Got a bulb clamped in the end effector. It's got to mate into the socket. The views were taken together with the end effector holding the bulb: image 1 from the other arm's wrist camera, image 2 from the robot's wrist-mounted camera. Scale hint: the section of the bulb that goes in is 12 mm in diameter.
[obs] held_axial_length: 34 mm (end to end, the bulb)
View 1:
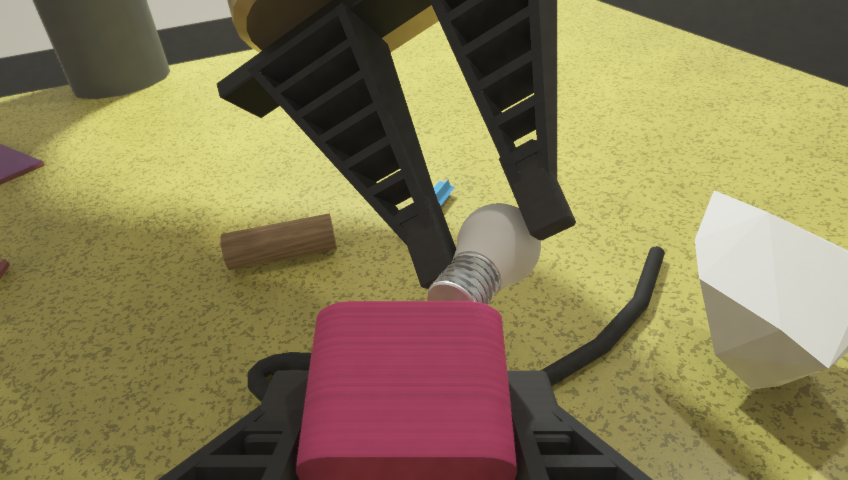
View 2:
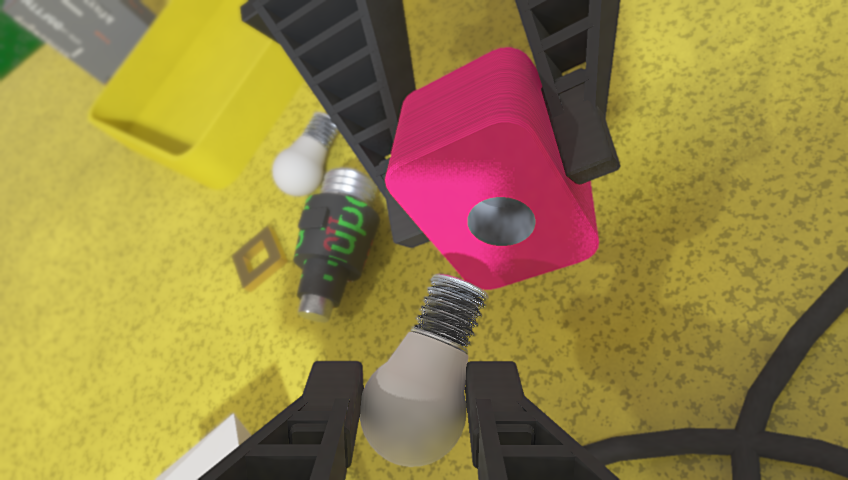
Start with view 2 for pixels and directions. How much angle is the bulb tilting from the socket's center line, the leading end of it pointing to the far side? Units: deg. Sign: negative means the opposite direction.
-28
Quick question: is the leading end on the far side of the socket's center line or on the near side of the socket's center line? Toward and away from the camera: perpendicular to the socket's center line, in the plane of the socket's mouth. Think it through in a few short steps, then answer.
View 2: leading end at (461, 285), socket at (501, 222)
View 1: leading end at (451, 306), socket at (408, 365)
Let g be the gap along the axis, d the offset away from view 2's camera, and s the offset to the right in view 2
s ≈ -7.1 mm
In view 2 it looks 12.2 mm out along the axis: 0.69 g + 0.72 d + 0.03 s = 12.2
In view 1 it looks 11.8 mm out along the axis: 0.88 g - 0.4 d - 0.26 s = 11.8
Solving: g = 13.3 mm, d = 4.5 mm
Answer: Far side
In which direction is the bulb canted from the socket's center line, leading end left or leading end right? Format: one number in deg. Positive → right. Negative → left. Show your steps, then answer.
Leading end at (461, 285)
30 mm back along its center line: (401, 438)
If it were straight, that would be at (449, 431)
The difference has a component of 52.6 px left
At about 5.94 px/mm, that's 52.6 / 5.94 = 8.9 mm
Its rear end leans asin(8.9 / 30) = 17° that way, so its leading end points right
Answer: +17
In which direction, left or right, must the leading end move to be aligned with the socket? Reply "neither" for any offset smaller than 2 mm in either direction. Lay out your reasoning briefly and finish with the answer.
Leading end at (461, 285), socket at (501, 222)
Gap along the axis ≈ 13.3 mm
Pushed straight in, it lands at (465, 236)
Its miss has a component of 34.9 px left
Scale that way ≈ 4.93 px/mm
Offset = 34.9 / 4.93 = 7.1 mm
Answer: Right
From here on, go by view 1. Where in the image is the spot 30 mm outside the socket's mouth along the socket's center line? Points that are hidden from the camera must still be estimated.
(410, 242)
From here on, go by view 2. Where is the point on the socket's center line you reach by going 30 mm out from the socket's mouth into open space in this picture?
(497, 347)
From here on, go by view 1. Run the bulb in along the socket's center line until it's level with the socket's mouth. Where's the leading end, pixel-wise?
(453, 365)
